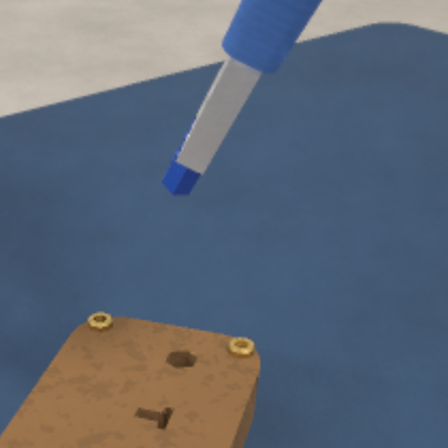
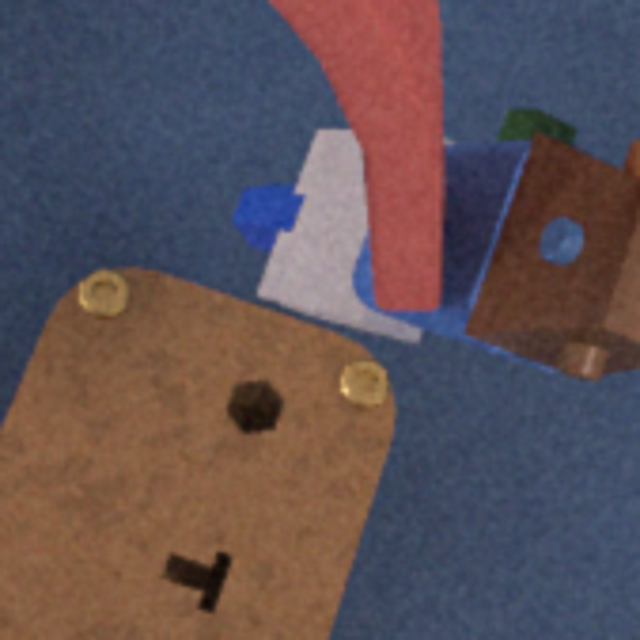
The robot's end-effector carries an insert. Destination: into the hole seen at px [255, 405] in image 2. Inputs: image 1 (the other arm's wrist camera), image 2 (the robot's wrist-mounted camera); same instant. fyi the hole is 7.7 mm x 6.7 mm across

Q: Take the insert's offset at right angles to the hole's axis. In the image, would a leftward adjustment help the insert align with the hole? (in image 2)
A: No
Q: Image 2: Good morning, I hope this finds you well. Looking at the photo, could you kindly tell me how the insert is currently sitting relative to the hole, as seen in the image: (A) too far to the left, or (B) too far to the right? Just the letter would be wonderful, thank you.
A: A
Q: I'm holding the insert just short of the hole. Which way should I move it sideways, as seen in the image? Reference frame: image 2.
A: Right.
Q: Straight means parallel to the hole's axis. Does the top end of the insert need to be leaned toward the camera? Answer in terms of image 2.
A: No
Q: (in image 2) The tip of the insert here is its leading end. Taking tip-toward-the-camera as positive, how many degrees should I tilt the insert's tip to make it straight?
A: 19.1 degrees
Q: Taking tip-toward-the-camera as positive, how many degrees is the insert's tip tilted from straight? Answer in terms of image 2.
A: -19.1 degrees
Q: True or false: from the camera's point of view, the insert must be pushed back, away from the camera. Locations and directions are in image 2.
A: False
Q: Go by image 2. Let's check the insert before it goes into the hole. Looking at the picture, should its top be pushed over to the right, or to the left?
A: Left
